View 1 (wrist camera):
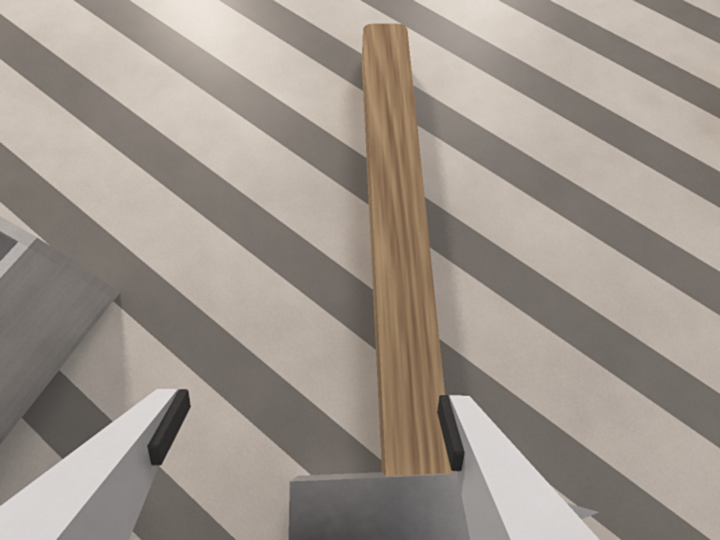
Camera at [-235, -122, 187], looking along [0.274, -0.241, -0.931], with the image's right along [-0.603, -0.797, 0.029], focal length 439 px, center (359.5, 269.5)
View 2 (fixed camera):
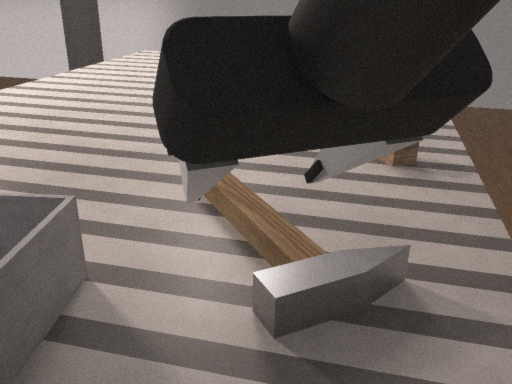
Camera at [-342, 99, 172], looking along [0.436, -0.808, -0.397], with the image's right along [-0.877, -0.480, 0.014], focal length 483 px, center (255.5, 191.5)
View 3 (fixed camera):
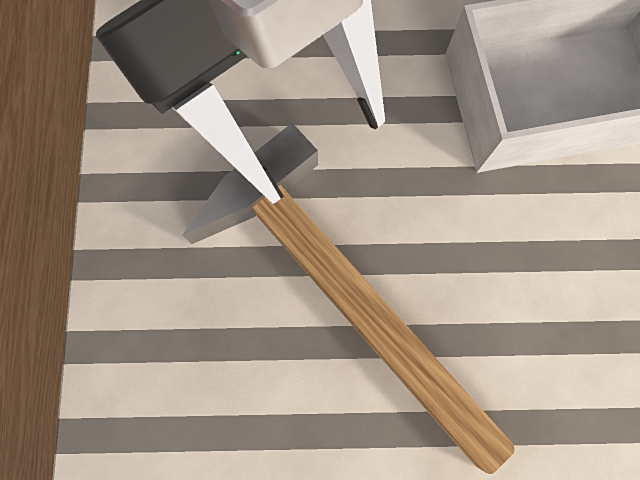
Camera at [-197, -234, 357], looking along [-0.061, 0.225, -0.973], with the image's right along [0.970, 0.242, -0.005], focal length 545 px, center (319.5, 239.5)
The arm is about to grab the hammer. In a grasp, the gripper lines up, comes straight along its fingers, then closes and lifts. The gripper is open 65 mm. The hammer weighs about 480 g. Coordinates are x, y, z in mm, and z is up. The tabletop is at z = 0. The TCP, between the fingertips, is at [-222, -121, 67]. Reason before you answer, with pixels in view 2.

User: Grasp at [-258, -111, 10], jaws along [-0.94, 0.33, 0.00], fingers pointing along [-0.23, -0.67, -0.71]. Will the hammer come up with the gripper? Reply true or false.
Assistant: Open fingertips: [261, 274] and [347, 327]
Their height above the table: 10 mm
Way in: clear.
The fingers overlap it by 26 mm from their tips.
Width at the pads: 30 mm
Once gripped, the pads press on it about 5° from head-on.
Weight: about 480 g
Center of mass: [313, 274]
The pads can hold that.
Answer: true
